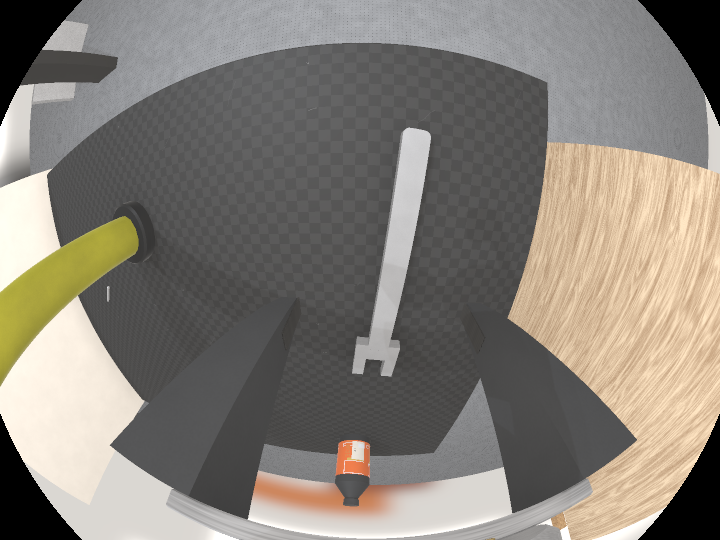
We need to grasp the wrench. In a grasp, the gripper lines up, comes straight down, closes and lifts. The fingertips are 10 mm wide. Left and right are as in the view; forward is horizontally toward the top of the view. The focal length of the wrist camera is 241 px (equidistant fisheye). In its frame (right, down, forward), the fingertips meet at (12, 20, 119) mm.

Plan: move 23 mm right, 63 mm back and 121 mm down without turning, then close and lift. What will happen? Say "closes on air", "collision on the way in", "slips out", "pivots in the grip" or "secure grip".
secure grip
